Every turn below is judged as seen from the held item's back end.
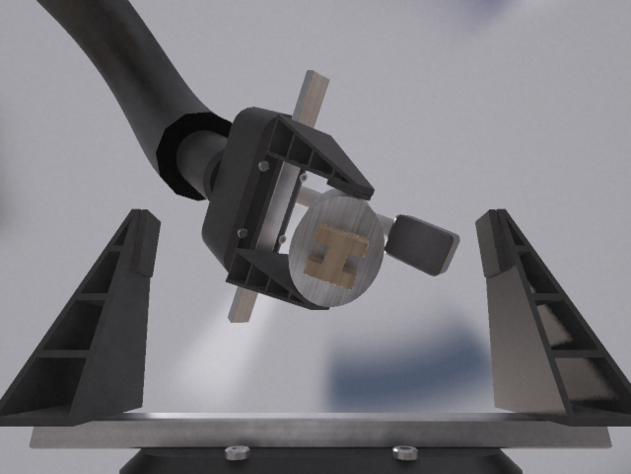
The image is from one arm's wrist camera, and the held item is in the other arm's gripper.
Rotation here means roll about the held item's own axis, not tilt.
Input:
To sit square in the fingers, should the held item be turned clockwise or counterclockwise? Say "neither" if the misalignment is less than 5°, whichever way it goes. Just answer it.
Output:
neither
